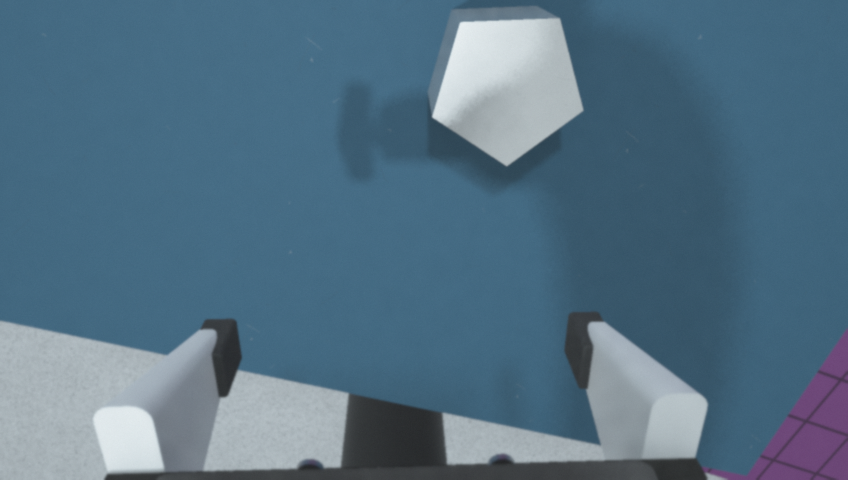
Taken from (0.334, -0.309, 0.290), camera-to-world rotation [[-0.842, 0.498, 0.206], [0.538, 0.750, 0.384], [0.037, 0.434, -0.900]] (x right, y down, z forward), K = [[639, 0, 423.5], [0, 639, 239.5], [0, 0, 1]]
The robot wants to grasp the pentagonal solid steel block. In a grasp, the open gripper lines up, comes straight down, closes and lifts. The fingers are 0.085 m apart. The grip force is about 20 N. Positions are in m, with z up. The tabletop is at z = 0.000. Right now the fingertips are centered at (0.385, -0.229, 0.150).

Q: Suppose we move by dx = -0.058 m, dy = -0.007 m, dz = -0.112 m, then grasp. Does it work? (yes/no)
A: yes
